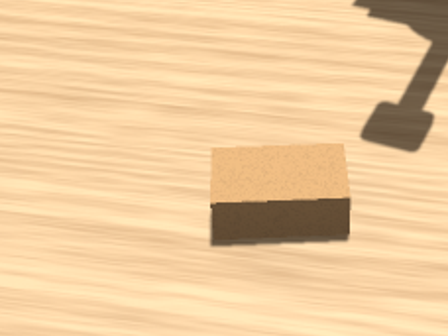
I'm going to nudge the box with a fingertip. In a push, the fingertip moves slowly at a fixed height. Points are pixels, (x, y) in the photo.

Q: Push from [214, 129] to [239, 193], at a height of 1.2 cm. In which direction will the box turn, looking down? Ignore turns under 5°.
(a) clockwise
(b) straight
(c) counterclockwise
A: c
